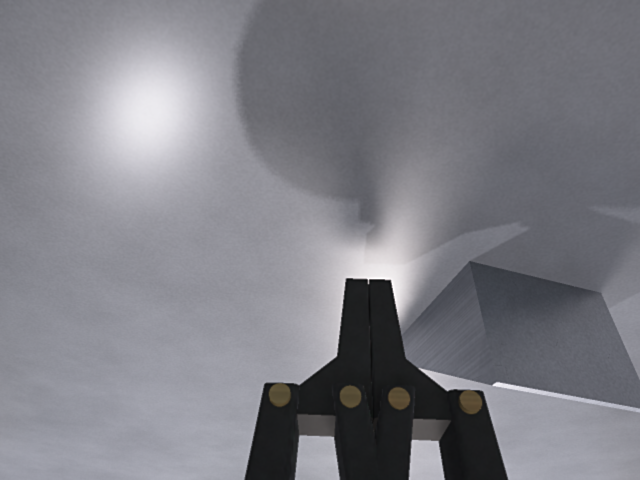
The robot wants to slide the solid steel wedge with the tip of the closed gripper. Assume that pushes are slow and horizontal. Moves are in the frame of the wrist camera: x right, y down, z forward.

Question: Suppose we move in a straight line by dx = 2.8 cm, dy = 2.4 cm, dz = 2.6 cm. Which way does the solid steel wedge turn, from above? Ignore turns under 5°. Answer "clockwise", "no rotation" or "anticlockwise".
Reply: anticlockwise
